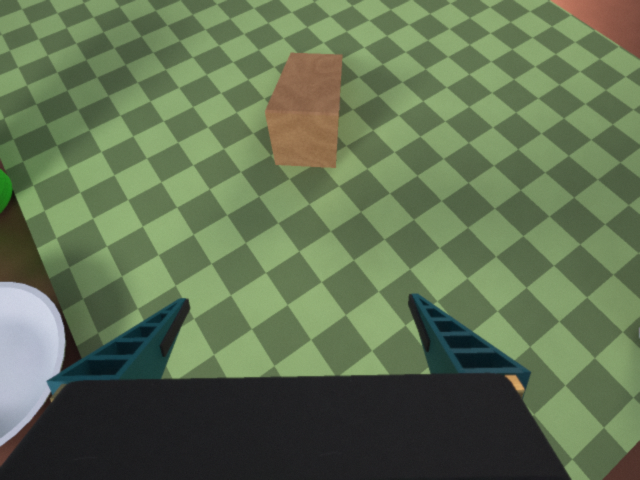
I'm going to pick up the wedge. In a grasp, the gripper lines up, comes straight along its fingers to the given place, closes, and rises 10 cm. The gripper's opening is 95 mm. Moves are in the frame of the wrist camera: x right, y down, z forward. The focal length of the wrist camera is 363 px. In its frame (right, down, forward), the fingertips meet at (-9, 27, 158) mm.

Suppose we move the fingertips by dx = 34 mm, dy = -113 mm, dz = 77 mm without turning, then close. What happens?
A finger hits the wedge on the way in.
